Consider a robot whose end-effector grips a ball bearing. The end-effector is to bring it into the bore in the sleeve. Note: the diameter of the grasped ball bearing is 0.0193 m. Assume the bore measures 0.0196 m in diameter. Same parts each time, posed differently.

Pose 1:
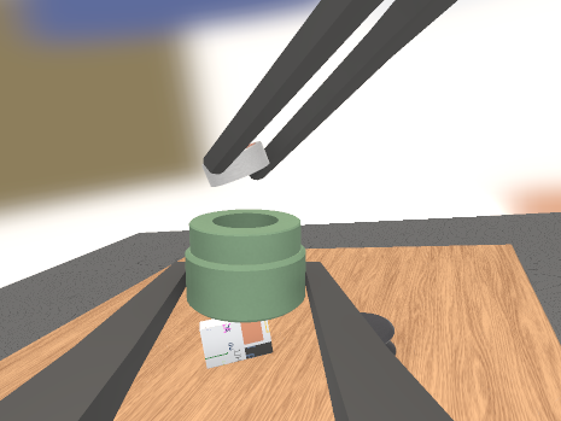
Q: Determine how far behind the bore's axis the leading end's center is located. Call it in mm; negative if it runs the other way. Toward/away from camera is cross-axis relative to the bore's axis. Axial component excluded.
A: 4.9

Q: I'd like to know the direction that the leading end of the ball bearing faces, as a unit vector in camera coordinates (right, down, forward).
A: [0.36, 0.91, 0.20]

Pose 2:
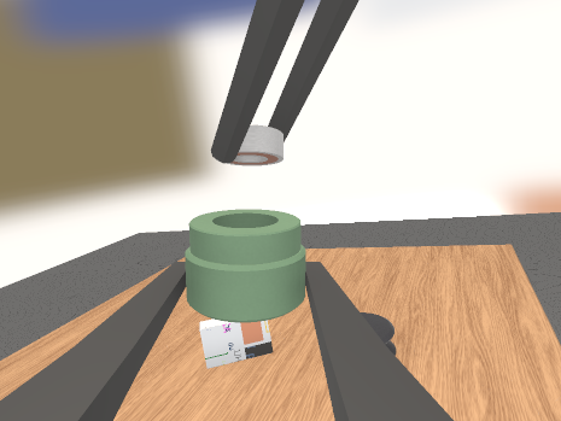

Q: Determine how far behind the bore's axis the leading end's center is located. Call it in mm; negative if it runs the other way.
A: -3.3

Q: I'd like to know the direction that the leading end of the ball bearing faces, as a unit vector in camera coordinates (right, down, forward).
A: [0.00, 0.99, -0.12]

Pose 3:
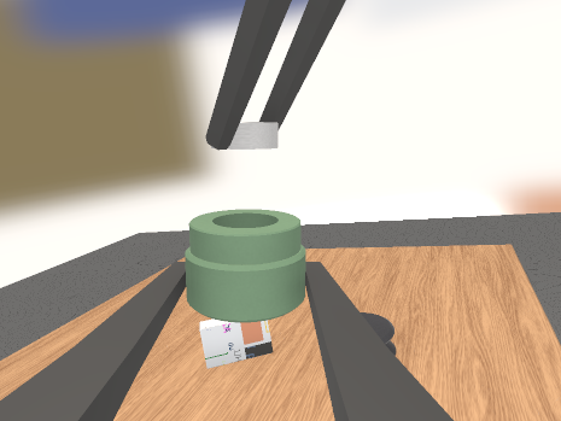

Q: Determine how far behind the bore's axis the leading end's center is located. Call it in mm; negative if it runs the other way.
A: 0.0

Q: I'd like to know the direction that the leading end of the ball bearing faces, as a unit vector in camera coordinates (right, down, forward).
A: [0.00, 0.99, 0.17]

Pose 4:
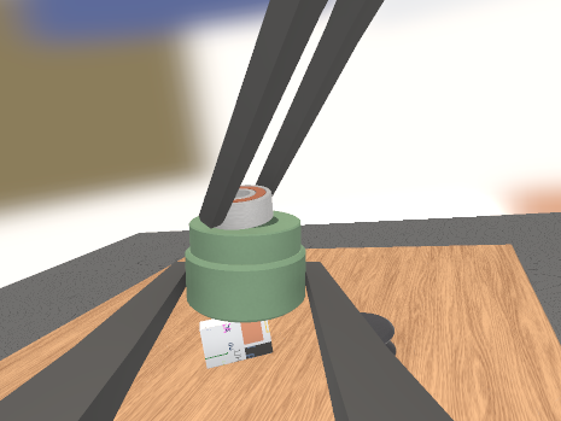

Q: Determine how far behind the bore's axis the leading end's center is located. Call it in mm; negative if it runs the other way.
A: -3.0

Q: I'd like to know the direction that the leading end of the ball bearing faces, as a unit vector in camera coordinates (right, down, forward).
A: [0.07, 0.95, 0.29]

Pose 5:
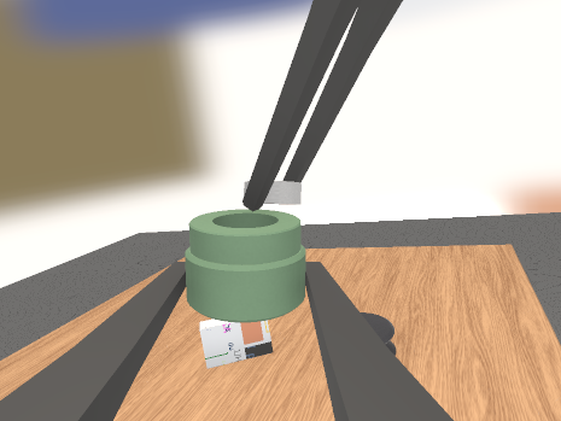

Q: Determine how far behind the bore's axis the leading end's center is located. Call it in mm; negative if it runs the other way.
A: 14.9

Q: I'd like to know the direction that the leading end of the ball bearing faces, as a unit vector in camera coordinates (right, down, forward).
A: [-0.02, 1.00, -0.03]
